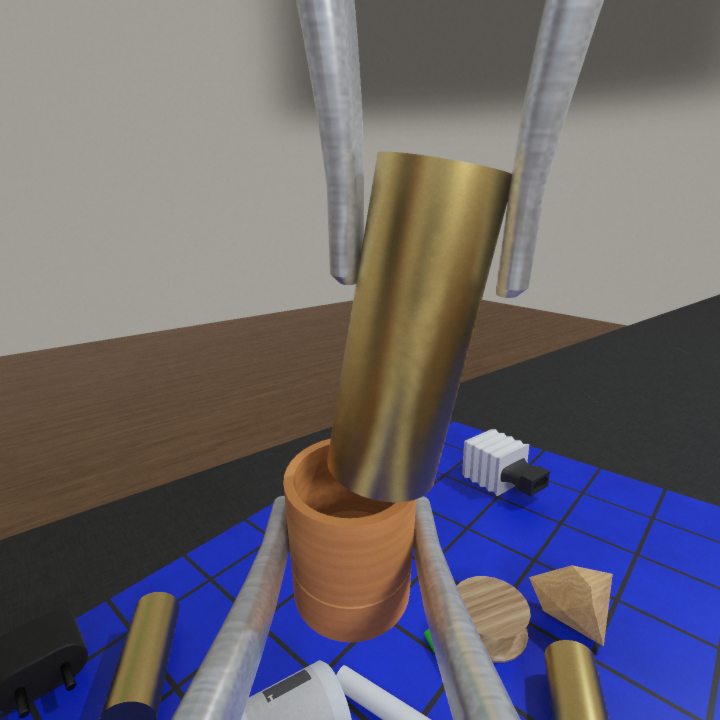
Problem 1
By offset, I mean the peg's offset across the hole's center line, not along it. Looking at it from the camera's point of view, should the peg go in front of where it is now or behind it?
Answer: behind

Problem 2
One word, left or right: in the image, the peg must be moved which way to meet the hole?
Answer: left

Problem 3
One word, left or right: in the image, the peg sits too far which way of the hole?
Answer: right

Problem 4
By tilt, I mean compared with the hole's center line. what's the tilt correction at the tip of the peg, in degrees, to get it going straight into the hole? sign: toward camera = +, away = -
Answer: -6°

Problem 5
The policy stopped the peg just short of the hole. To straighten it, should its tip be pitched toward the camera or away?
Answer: Its tip should be pitched away from the camera.

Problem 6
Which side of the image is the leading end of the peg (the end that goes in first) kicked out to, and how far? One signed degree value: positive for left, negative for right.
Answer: 9°

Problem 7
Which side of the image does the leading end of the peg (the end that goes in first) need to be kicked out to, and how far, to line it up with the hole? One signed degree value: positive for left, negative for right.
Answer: -9°

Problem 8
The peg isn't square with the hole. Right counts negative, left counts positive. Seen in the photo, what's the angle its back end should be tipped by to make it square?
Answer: 9°
